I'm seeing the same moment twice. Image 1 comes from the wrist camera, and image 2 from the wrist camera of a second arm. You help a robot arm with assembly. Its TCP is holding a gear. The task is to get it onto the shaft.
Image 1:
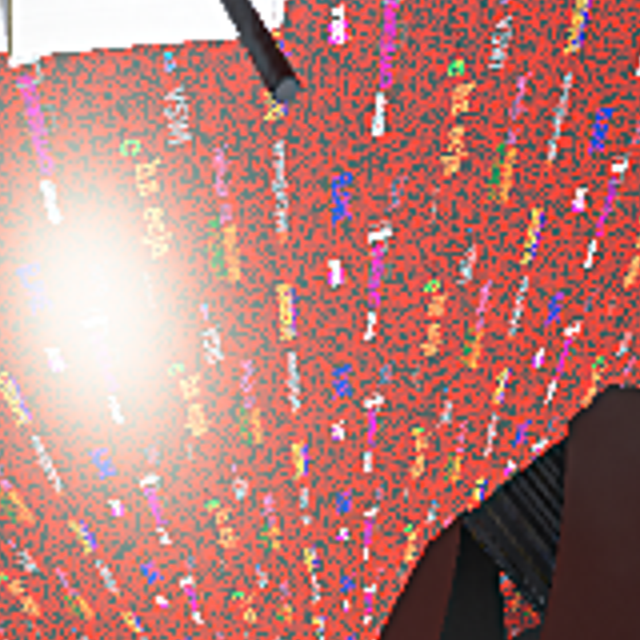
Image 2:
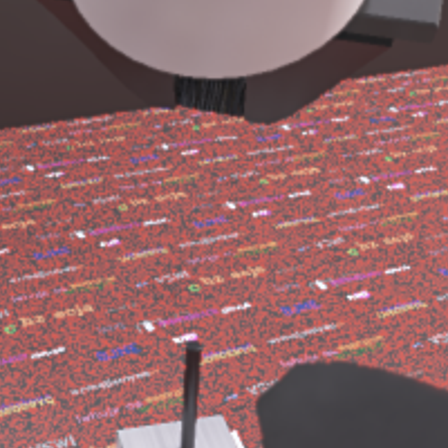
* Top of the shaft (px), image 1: [287, 91]
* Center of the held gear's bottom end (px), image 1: [525, 469]
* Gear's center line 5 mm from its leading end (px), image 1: [551, 502]
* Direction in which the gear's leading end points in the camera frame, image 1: [-0.62, -0.76, 0.20]
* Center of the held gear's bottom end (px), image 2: [209, 111]
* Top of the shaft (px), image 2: [194, 344]
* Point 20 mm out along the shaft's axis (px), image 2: [197, 294]
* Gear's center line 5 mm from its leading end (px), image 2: [213, 93]
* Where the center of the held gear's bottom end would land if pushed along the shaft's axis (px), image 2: [194, 341]
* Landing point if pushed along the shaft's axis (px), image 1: [296, 94]
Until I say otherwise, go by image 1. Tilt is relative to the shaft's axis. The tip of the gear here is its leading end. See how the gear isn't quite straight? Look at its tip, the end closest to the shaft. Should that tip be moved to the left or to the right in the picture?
Right
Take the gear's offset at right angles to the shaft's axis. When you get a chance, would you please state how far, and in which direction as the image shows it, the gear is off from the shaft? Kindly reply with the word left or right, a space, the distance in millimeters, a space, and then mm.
right 1.1 mm
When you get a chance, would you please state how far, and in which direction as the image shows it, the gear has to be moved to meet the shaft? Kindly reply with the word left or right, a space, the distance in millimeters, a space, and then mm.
left 1.1 mm
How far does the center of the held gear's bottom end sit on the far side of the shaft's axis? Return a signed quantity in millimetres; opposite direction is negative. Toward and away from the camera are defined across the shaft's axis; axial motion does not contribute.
1.7
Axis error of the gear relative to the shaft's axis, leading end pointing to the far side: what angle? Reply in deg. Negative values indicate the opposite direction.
-20
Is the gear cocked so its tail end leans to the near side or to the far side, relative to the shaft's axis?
Far side
